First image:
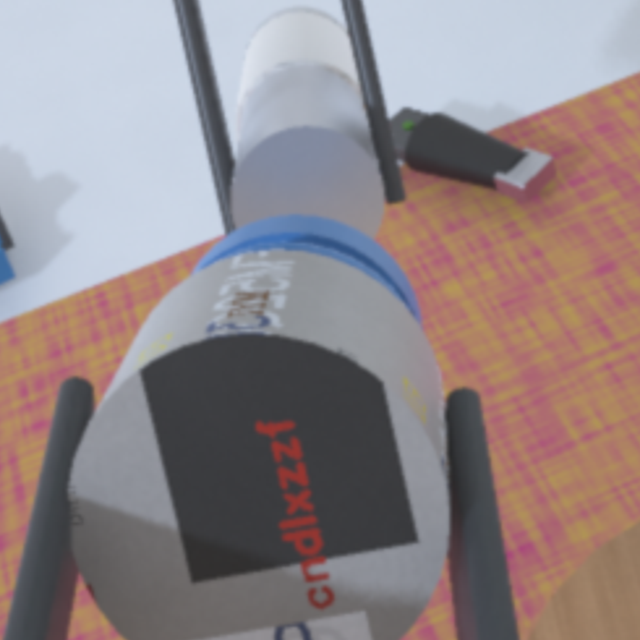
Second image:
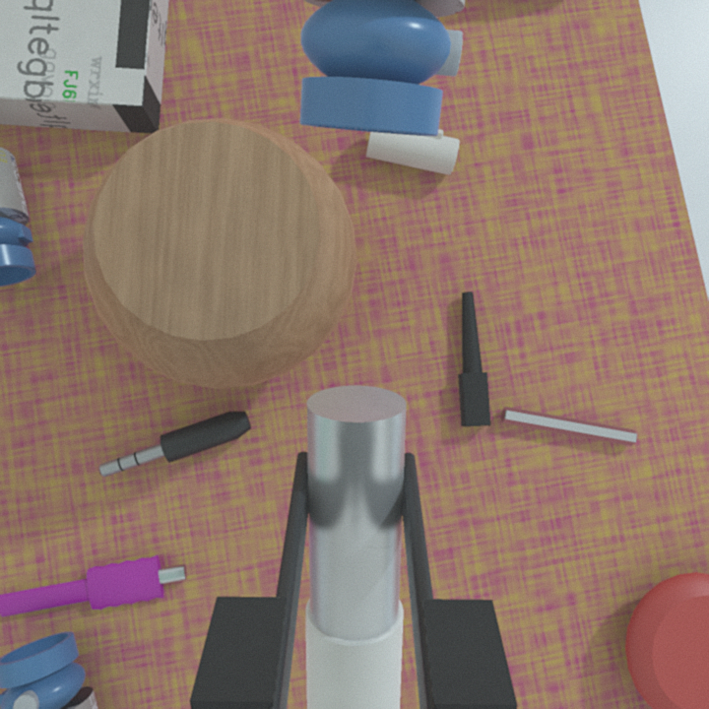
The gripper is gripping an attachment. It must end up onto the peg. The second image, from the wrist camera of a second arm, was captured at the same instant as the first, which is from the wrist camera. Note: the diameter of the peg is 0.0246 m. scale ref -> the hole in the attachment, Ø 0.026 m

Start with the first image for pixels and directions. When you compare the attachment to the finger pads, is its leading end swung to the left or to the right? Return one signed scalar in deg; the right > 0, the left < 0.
+4
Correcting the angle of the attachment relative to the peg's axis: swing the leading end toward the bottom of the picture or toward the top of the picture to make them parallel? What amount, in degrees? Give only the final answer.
0°
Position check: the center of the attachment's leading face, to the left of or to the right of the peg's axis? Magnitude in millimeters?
Left, 2 mm
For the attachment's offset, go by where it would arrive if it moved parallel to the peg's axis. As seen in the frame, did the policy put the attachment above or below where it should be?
Below
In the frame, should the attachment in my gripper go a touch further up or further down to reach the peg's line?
up
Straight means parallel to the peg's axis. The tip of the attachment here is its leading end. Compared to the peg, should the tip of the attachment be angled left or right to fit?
Left.
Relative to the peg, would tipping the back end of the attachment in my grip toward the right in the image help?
Yes
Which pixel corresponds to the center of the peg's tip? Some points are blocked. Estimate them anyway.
[307, 201]
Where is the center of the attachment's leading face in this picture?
[299, 334]
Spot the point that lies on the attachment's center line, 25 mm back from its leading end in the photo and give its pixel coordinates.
[282, 405]
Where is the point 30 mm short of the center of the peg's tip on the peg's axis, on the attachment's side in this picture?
[310, 251]
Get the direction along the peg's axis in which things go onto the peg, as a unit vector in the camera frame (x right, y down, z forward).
[-0.01, -0.17, 0.98]
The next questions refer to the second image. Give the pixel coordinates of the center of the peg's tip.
[356, 402]
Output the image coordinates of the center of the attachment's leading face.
[368, 130]
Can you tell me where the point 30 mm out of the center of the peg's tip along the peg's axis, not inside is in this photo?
[357, 282]
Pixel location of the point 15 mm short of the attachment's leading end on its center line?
[375, 55]
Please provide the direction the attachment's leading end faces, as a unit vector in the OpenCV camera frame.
[-0.08, 0.94, 0.32]
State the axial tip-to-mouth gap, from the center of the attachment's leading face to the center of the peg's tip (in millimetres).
64 mm
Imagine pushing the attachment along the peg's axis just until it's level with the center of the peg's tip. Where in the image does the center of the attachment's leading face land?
[364, 401]
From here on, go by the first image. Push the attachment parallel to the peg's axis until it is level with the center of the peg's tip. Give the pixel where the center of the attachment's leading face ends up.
[296, 209]
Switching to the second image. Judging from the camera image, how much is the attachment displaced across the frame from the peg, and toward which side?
2 mm toward the right
